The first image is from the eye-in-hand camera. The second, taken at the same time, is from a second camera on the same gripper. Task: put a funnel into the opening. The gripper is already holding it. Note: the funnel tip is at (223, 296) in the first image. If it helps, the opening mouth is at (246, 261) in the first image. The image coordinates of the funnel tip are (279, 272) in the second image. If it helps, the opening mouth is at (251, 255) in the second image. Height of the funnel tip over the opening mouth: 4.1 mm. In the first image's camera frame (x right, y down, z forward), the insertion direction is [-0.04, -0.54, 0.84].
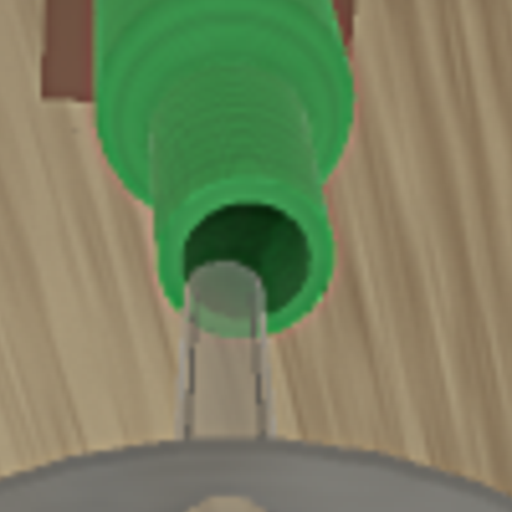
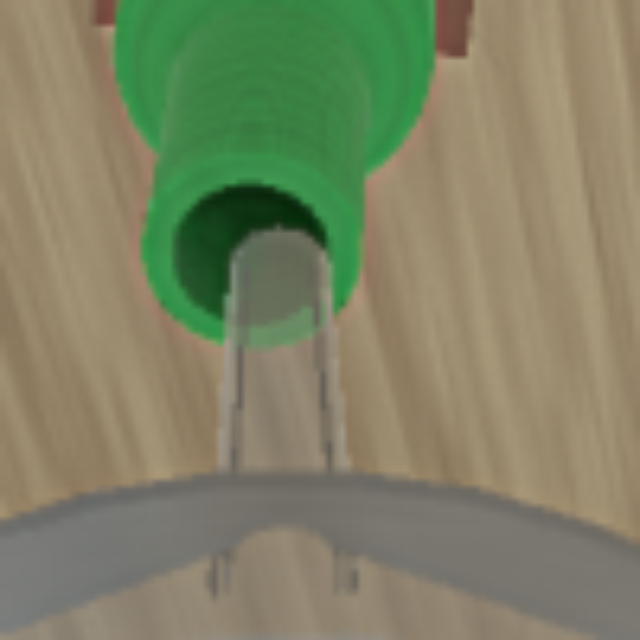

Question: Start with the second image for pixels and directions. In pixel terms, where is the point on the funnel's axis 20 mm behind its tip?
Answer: (281, 436)
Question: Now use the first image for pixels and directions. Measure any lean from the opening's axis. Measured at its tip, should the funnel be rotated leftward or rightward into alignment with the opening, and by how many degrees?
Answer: Leftward, 3°
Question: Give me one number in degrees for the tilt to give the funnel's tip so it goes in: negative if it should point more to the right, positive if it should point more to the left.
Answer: +3°
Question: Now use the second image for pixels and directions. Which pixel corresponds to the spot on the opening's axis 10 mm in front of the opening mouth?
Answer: (243, 330)
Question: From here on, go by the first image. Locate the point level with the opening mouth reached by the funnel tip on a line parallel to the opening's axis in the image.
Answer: (220, 273)
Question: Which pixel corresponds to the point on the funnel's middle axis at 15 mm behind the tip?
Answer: (224, 390)
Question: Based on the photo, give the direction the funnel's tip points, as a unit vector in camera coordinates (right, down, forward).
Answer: [0.00, -0.55, 0.84]
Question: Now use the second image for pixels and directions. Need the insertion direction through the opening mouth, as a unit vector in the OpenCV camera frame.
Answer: [0.05, -0.55, 0.83]
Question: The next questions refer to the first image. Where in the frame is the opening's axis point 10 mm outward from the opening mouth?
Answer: (254, 319)
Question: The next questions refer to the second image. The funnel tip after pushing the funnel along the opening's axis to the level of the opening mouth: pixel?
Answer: (282, 242)
